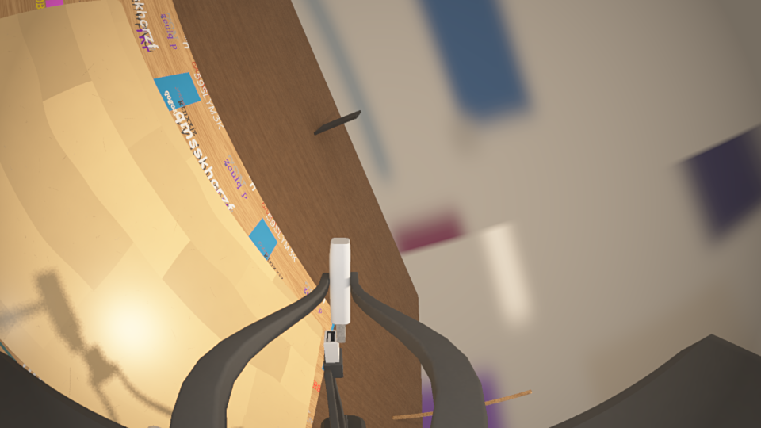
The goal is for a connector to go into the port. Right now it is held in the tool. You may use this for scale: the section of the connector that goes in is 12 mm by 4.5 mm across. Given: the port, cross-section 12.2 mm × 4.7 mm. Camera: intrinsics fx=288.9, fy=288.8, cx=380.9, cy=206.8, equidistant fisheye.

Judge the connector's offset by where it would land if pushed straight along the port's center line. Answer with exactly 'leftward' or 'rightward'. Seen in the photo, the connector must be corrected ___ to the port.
leftward
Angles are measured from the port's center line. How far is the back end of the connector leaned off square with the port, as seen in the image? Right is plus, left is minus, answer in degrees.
3°
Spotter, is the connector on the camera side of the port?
Yes
